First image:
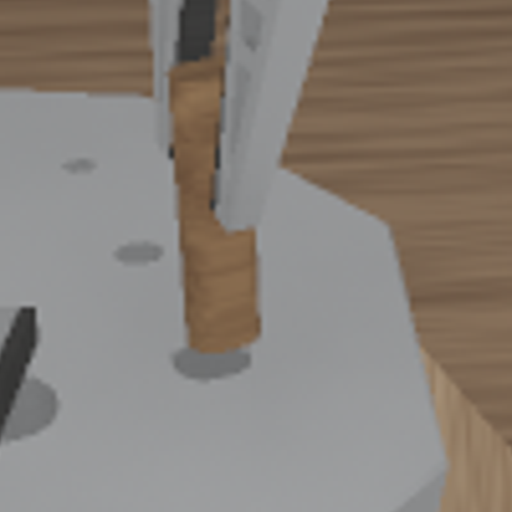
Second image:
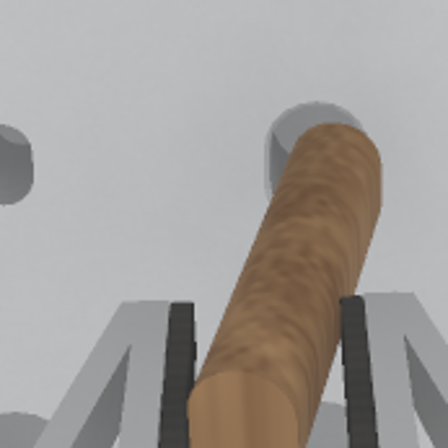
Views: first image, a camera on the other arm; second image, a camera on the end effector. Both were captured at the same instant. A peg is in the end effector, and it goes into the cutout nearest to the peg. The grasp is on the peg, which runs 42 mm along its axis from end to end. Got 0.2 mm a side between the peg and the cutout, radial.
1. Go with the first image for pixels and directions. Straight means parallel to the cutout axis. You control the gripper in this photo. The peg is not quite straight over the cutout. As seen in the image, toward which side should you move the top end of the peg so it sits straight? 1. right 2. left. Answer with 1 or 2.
1
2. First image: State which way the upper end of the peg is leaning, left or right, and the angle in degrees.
Left, 7 degrees
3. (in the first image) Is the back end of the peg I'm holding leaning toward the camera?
No.
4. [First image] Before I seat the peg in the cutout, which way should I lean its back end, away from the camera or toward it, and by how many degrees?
Toward the camera, by 7 degrees.
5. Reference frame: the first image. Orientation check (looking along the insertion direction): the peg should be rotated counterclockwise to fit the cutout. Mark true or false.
False
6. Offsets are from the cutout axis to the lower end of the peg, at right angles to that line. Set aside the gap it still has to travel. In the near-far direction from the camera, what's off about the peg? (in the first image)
It's too near the camera.
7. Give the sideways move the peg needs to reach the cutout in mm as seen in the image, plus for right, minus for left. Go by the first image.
-1.6 mm
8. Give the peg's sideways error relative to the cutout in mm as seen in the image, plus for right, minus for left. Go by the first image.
+1.6 mm
